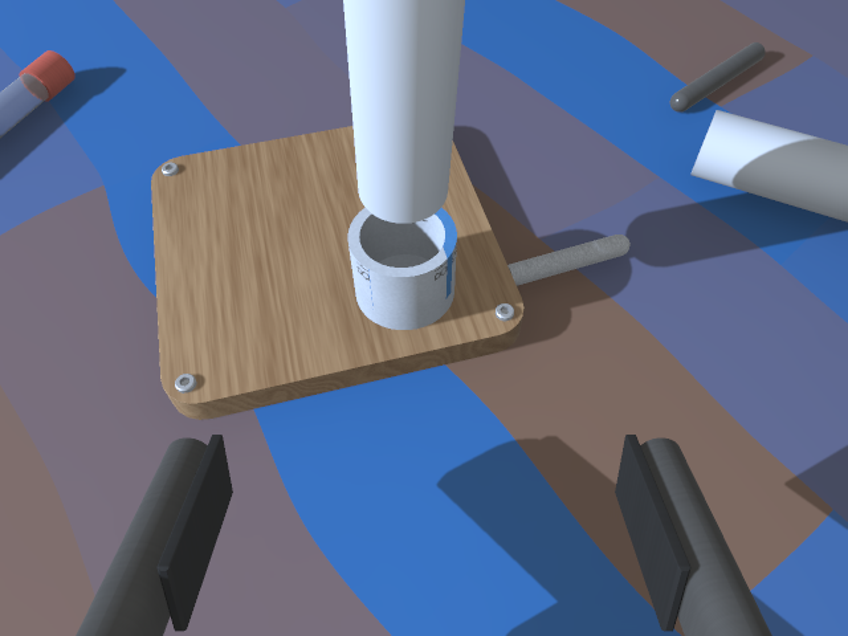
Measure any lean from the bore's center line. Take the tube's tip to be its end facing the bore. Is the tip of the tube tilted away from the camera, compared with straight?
Yes
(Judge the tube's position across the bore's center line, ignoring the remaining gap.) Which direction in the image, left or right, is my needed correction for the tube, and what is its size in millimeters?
Left, 0.6 mm
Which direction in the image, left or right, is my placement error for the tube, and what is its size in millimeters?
Right, 0.6 mm
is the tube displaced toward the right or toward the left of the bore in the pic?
toward the right
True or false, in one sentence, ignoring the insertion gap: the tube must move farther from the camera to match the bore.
False, it must not move farther from the camera.
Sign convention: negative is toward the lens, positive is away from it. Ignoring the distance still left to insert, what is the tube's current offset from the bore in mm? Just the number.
2.3
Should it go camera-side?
Yes.
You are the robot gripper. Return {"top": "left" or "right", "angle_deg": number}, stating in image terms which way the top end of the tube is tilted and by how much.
{"top": "right", "angle_deg": 2}
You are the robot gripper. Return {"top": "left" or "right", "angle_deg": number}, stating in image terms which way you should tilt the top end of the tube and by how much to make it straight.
{"top": "left", "angle_deg": 2}
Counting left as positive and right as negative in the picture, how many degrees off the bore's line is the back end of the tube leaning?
-2°
